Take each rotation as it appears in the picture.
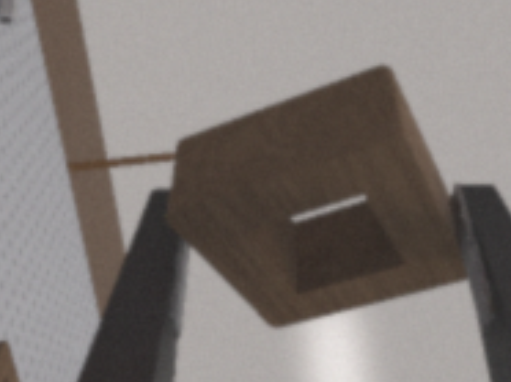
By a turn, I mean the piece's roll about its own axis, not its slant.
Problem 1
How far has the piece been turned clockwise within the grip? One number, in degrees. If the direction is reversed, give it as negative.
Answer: -25
